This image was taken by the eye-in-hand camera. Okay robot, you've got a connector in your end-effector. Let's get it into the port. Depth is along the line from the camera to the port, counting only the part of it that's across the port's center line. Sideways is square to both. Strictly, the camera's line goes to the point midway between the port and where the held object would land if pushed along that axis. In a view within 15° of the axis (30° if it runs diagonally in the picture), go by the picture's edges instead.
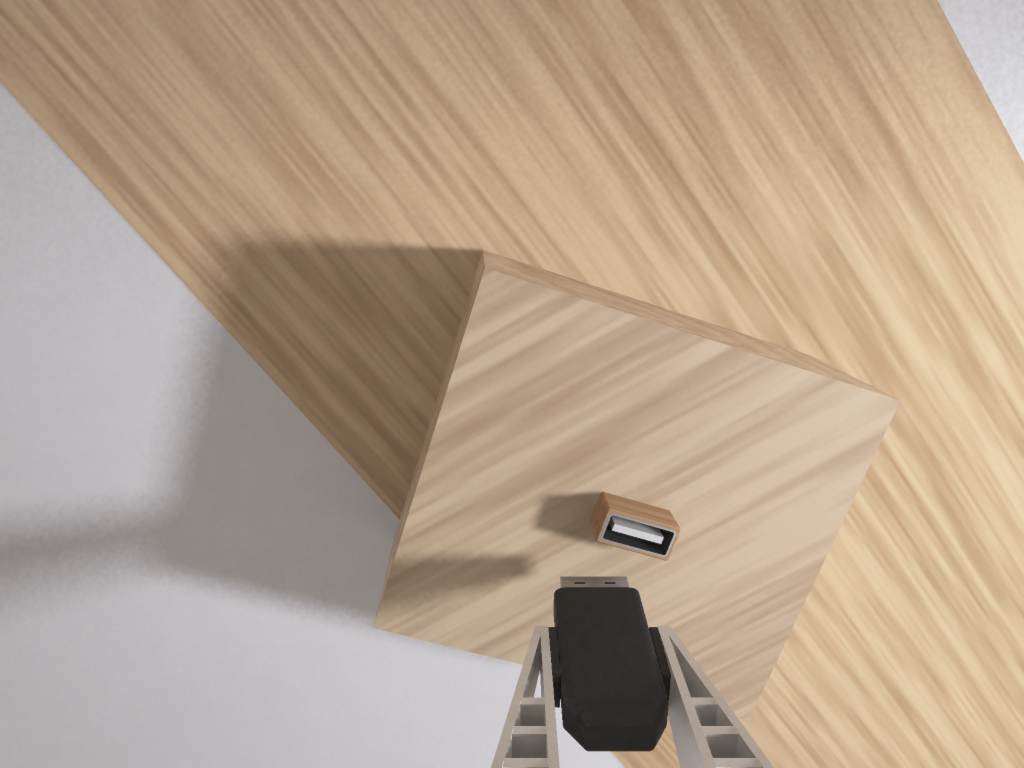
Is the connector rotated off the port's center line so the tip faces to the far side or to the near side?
Near side
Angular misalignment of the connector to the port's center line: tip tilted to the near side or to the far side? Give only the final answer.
Near side
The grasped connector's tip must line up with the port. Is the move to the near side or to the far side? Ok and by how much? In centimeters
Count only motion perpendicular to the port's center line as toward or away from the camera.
0.66 cm to the near side
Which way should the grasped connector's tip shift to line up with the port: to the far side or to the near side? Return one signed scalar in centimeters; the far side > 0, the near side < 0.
-0.66
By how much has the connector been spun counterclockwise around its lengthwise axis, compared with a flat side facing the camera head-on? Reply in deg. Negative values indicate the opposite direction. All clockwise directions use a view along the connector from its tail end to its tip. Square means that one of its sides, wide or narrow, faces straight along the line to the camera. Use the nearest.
-10.4
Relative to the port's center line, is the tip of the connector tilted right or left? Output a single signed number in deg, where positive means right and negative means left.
4.2
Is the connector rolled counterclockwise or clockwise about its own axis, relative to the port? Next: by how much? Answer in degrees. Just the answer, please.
18.0° counterclockwise
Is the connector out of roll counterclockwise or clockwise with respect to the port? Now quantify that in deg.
18.0° counterclockwise
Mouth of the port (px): (638, 535)
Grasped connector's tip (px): (593, 586)
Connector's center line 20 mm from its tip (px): (602, 640)
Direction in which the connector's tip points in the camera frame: [0.00, -0.33, 0.94]
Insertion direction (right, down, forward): [-0.05, -0.26, 0.96]
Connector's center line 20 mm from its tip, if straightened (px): (607, 635)
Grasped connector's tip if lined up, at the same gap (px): (642, 543)
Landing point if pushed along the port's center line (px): (590, 577)
